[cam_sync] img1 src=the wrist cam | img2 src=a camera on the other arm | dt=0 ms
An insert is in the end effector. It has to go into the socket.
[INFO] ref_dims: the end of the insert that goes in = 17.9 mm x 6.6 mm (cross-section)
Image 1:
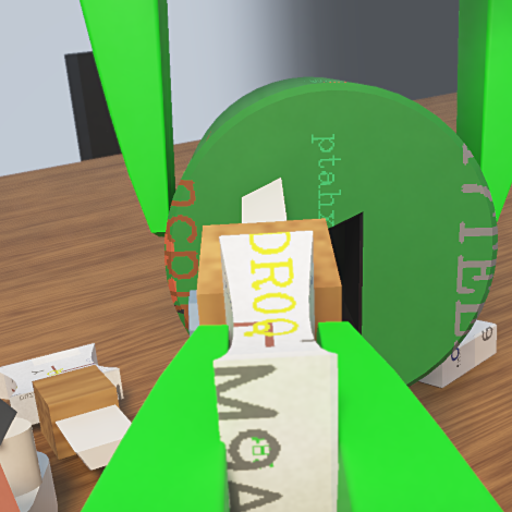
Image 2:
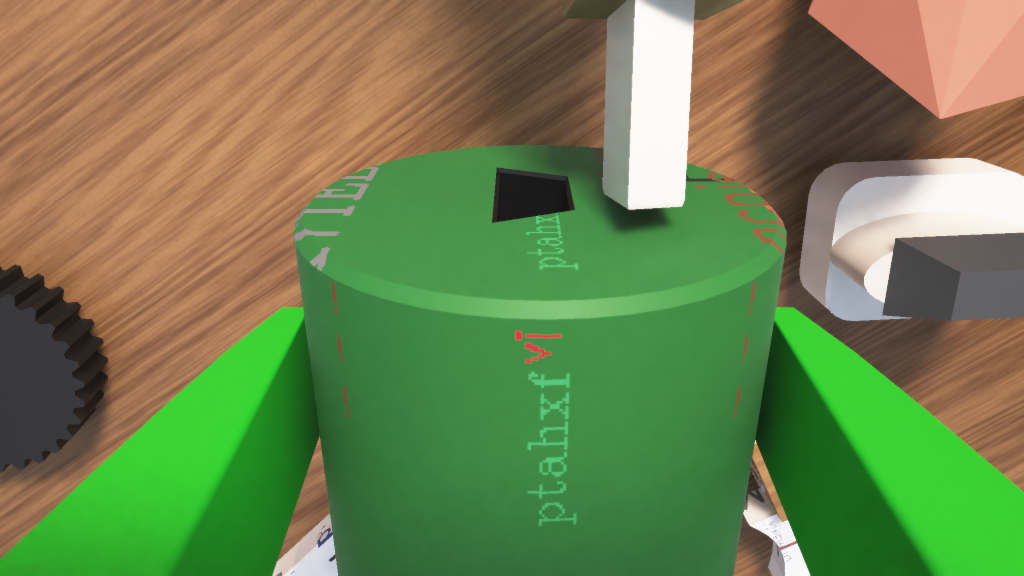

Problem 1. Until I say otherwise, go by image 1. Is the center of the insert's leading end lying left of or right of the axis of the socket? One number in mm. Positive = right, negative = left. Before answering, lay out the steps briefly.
Tip at [263, 227], socket at [334, 277]
Gap along the axis ≈ 1.9 mm
Pushed straight in, it lands at [263, 225]
Its miss has a component of 72.9 px left
Scale that way ≈ 5.81 px/mm
Offset = 72.9 / 5.81 = 12.5 mm
Answer: -12.5
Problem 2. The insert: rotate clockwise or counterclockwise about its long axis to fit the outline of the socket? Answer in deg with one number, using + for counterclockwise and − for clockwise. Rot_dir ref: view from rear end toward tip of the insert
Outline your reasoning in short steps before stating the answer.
Across its tip, its midline runs from [244, 228] to [281, 226]
Matched to the socket, that would run from [244, 228] to [281, 227]
So it's rolled about 2° counterclockwise
Answer: -2
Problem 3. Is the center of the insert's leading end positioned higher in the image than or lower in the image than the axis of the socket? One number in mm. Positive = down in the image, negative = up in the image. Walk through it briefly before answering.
Tip at [263, 227], socket at [334, 277]
Gap along the axis ≈ 1.9 mm
Pushed straight in, it lands at [263, 225]
Its miss has a component of 51.4 px up in the image
Scale that way ≈ 5.68 px/mm
Offset = 51.4 / 5.68 = 9.0 mm
Answer: -9.0
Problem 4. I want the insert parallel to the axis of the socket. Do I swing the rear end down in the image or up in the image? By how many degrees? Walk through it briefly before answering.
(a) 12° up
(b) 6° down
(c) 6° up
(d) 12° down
Tip at [263, 227]
50 mm back along its center line: [275, 401]
If it were straight, that would be at [276, 315]
The difference has a component of 89.3 px down in the image
At about 8.36 px/mm, that's 89.3 / 8.36 = 10.7 mm
Its rear end leans asin(10.7 / 50) = 12° that way, so its tip points up in the image
Answer: a
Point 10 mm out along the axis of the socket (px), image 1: [341, 292]
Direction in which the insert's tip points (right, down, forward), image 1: [0.00, -0.48, 0.88]
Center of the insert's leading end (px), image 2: [642, 200]
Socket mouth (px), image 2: [532, 192]
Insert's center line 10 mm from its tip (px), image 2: [646, 110]
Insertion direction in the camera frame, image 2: [0.00, 0.91, 0.41]
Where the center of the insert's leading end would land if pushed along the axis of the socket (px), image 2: [641, 217]
